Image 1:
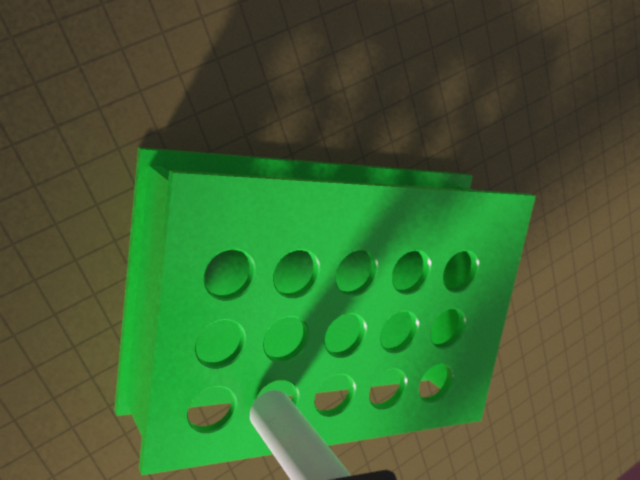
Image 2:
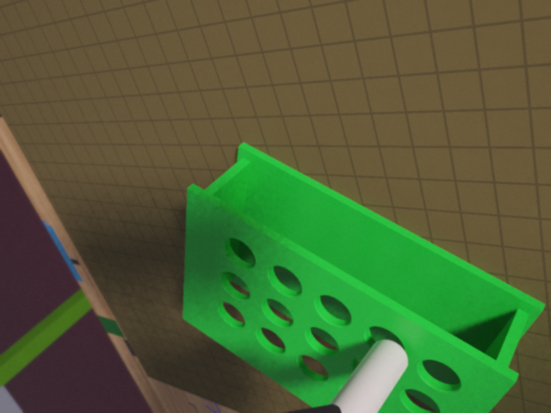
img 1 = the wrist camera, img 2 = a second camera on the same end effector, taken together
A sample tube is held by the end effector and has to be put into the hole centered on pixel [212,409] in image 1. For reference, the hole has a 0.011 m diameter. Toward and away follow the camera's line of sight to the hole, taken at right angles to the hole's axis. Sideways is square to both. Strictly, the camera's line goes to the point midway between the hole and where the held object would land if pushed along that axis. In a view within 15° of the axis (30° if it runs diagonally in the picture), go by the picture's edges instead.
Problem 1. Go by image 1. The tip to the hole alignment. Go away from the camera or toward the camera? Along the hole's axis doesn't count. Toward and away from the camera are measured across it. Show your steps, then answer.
Image 1: tip at (268, 406), hole at (212, 409)
Image 2: tip at (391, 353), hole at (438, 376)
Let g be the gap along the axis, d the offset away from image 1's camera, and s the offset to the right in image 1
s ≈ 10.2 mm
In image 1 it looks 6.7 mm out along the axis: 0.6 g + 0.8 d - 0.04 s = 6.7
In image 2 it looks 0.9 mm out along the axis: 0.81 g - 0.49 d + 0.32 s = 0.9
Solving: g = 1.7 mm, d = 7.6 mm
Answer: toward
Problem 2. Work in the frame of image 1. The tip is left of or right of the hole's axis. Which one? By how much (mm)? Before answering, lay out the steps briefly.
Tip at (268, 406), hole at (212, 409)
Gap along the axis ≈ 1.7 mm
Pushed straight in, it lands at (265, 403)
Its miss has a component of 46.4 px right
Scale that way ≈ 4.57 px/mm
Offset = 46.4 / 4.57 = 10.2 mm
Answer: right, 10.2 mm
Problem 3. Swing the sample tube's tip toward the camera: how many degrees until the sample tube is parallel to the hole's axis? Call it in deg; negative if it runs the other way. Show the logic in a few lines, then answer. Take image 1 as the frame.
If it were straight, the sample tube would be seen about 40° from end-on
It's seen about 46° from end-on
Its rear end leans 46 - 40 = 6° away from the camera, so its tip points toward the camera
Answer: -6
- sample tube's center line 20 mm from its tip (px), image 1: (310, 464)
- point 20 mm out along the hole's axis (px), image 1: (246, 461)
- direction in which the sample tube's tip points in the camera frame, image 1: [-0.49, -0.39, 0.78]
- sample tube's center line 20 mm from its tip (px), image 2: (354, 406)
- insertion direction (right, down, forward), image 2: [0.55, -0.54, 0.64]
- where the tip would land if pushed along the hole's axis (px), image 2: (394, 349)
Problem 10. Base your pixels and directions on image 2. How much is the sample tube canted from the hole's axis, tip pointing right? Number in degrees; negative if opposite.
3
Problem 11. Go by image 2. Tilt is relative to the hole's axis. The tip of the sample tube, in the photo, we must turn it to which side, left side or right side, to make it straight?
left
